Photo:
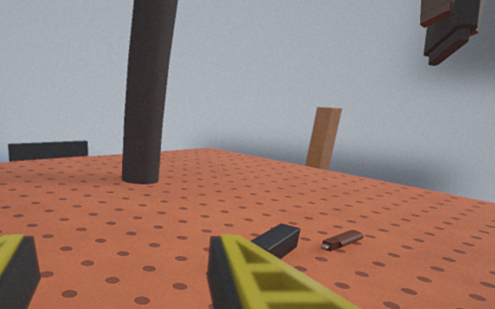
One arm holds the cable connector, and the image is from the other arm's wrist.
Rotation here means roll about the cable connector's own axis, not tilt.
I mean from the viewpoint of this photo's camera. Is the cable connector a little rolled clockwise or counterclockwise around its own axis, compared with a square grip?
Counterclockwise

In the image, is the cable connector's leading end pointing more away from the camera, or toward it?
Toward

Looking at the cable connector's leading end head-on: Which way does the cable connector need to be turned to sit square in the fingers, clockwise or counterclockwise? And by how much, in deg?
Clockwise, 28 degrees
